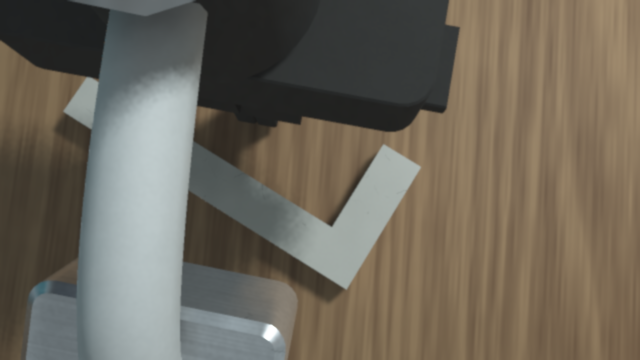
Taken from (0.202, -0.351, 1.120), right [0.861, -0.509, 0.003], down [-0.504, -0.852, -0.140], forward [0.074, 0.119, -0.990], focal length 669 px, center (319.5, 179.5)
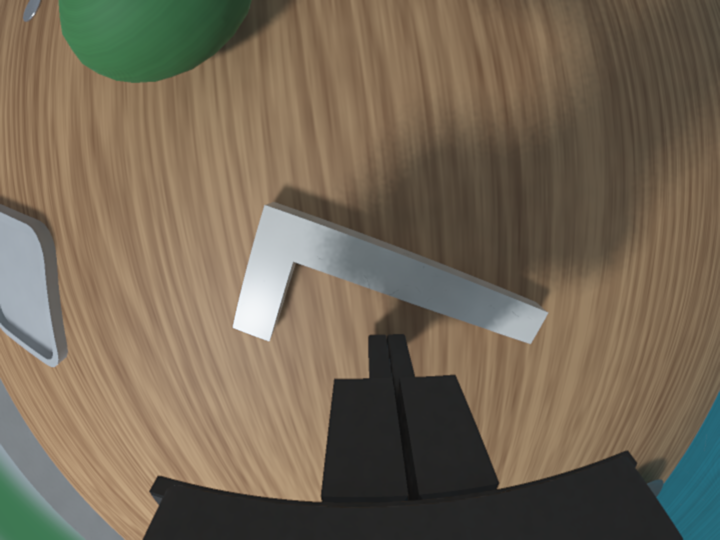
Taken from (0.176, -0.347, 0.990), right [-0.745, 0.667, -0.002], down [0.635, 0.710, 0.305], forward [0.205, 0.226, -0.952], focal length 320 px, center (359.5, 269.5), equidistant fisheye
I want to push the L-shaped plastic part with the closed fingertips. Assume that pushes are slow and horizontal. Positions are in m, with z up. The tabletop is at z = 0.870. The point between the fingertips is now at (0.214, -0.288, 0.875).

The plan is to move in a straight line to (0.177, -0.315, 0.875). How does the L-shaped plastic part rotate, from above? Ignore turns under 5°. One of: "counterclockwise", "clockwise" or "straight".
counterclockwise

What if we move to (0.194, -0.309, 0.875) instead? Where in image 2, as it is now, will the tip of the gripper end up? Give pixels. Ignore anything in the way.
(389, 277)

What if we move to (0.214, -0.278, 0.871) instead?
(400, 354)
